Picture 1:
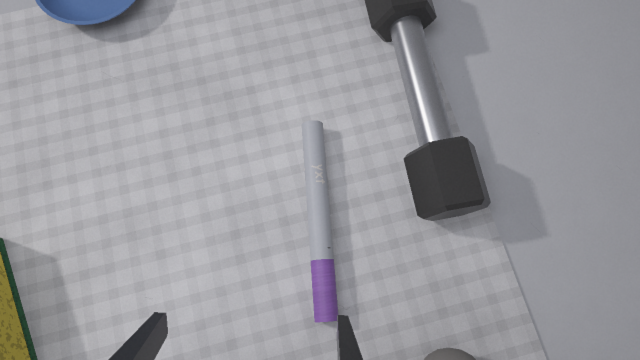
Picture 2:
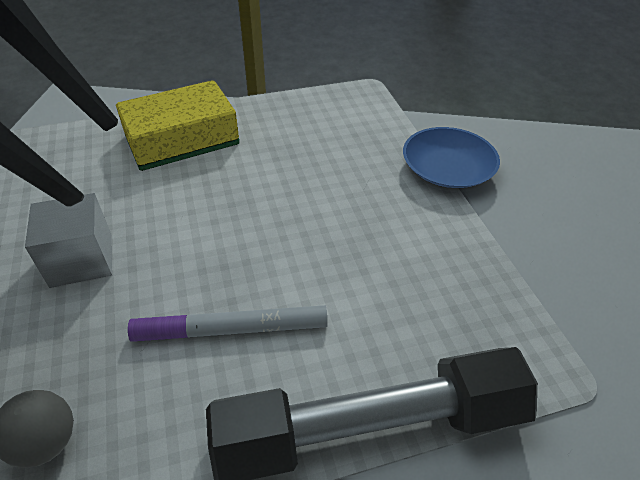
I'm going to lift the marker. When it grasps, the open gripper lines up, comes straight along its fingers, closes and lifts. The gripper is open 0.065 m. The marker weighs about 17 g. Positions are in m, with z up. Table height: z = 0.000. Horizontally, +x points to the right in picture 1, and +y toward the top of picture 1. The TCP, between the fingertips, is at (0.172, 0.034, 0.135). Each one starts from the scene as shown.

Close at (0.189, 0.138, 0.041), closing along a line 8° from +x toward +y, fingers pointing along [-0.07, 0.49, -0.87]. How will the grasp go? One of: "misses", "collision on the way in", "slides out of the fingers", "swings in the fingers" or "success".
misses

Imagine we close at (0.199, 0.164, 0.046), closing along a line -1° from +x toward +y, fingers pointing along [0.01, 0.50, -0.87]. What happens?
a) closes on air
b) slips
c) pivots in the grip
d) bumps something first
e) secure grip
a

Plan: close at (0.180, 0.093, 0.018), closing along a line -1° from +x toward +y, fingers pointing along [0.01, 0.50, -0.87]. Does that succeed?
No.

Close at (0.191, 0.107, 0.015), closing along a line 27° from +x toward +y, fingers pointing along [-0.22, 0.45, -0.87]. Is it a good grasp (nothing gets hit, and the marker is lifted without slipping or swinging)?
No

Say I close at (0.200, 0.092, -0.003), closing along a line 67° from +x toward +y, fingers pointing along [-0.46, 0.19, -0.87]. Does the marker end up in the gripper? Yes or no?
No

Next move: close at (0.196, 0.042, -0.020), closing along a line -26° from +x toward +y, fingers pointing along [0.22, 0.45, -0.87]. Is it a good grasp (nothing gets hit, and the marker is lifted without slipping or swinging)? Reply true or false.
false
